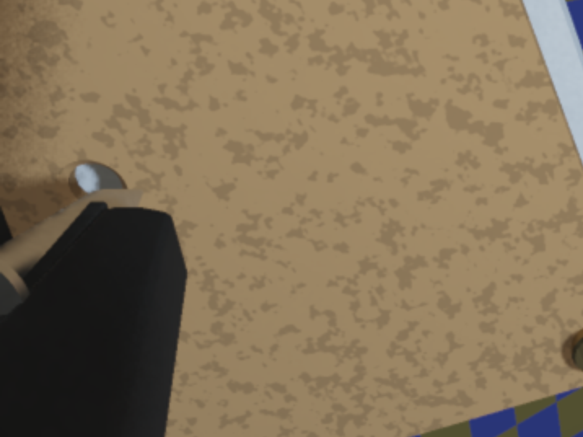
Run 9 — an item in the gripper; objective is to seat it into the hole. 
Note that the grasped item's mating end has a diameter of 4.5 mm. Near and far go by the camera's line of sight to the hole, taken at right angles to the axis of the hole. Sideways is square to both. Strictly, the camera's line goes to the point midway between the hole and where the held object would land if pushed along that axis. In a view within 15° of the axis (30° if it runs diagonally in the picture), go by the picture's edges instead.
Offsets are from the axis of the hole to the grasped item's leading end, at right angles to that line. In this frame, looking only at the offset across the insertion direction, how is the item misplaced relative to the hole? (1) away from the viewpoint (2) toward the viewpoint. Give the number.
2

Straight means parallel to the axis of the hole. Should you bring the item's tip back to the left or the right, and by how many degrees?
The left, 10°

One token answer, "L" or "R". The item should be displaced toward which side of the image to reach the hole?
L

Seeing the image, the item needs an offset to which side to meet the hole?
The left

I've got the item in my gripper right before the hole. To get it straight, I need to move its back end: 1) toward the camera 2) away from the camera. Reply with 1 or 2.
2

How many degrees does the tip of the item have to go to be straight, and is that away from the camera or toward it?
11°, toward the camera
